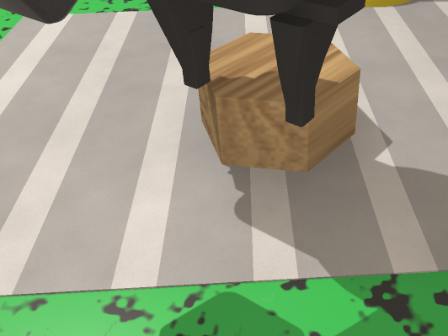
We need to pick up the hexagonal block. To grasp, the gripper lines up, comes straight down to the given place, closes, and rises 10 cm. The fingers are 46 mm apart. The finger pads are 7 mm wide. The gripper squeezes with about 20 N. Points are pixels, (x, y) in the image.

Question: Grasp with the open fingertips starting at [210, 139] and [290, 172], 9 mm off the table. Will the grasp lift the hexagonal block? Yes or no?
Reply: No
